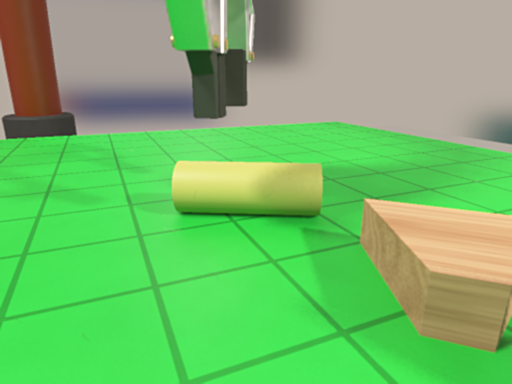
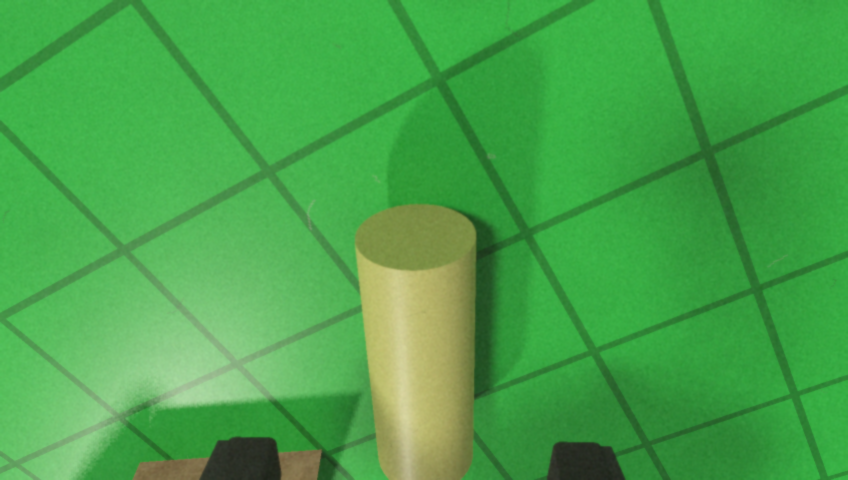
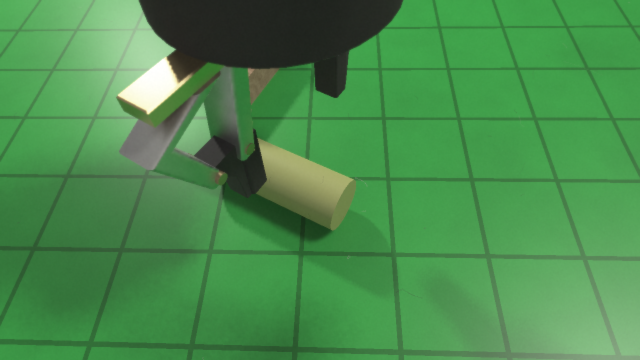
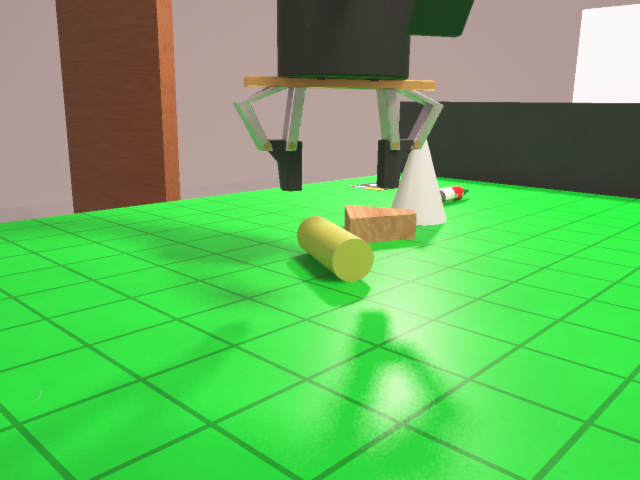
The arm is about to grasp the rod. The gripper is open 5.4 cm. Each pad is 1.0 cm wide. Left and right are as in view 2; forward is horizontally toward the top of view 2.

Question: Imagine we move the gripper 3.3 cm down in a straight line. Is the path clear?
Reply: Yes.
